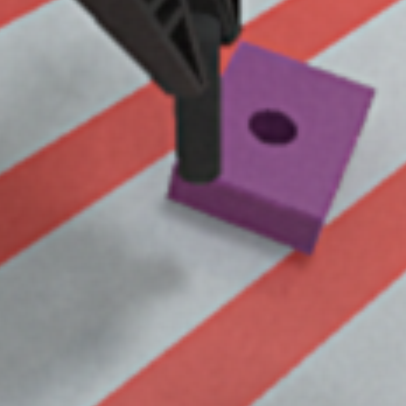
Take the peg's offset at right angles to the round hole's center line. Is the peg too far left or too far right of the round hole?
left
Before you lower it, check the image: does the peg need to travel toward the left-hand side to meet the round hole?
No
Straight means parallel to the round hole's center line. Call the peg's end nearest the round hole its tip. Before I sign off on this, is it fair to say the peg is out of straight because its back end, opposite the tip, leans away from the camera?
Yes
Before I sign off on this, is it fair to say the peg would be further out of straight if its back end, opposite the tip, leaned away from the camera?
Yes
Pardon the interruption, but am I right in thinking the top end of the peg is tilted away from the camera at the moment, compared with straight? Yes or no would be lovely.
Yes
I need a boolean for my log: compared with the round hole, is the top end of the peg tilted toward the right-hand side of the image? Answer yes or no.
no
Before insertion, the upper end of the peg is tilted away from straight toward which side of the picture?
Left
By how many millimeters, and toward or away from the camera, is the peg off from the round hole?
24.3 mm toward the camera.
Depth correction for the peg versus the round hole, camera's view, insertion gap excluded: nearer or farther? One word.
farther
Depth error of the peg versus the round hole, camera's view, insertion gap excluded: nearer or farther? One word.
nearer
